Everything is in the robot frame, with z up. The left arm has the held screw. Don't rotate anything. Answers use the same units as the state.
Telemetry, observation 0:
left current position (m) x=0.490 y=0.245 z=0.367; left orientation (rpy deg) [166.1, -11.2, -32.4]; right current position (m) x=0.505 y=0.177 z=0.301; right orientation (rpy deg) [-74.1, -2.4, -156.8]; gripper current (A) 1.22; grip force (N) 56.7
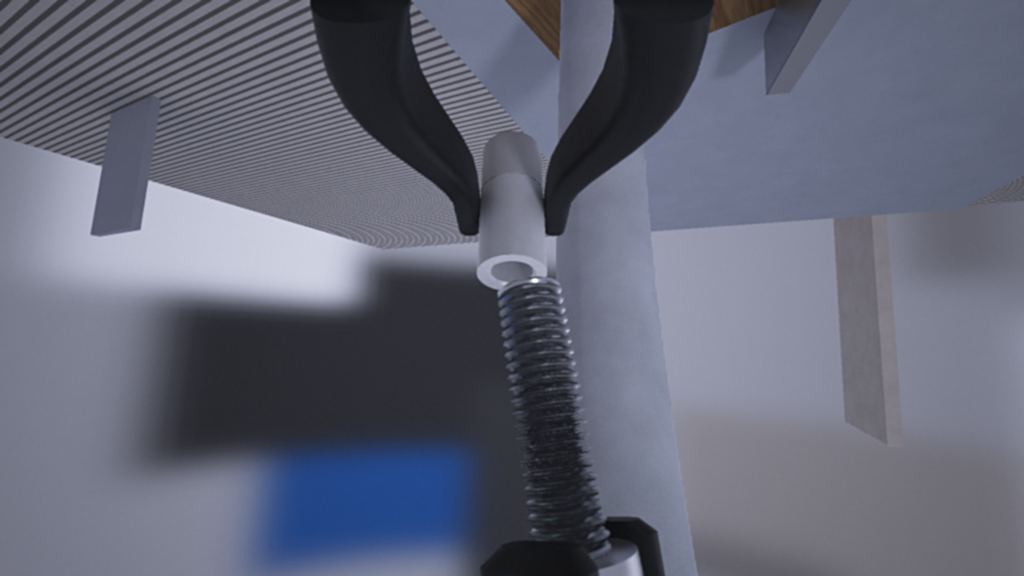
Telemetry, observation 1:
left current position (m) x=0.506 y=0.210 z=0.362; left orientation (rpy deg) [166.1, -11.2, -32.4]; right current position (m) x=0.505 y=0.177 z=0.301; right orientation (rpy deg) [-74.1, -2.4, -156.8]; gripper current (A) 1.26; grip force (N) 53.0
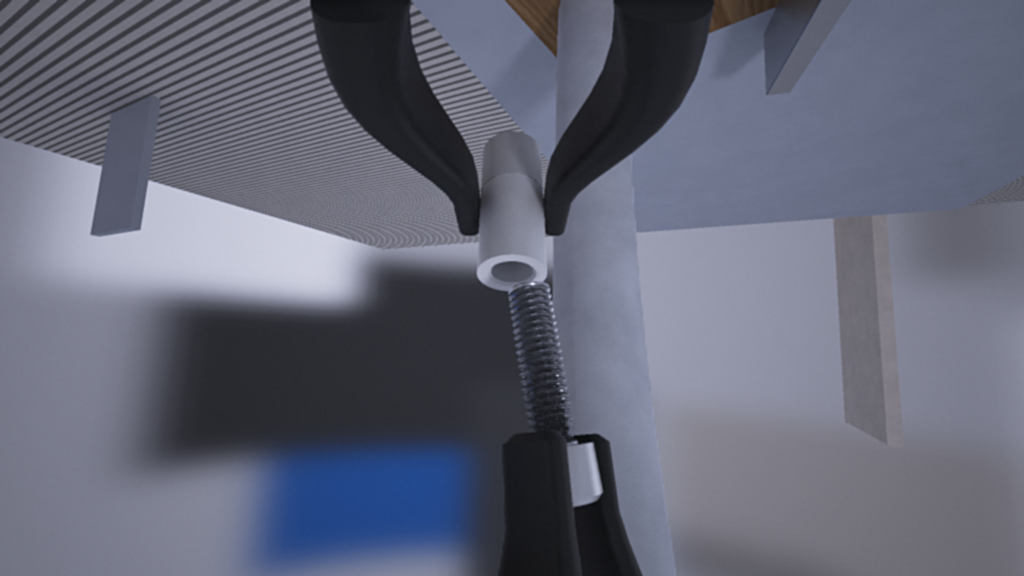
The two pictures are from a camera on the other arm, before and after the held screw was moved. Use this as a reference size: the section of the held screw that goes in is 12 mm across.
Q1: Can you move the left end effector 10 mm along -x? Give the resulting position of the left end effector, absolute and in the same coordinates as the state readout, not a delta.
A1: x=0.496 y=0.210 z=0.362
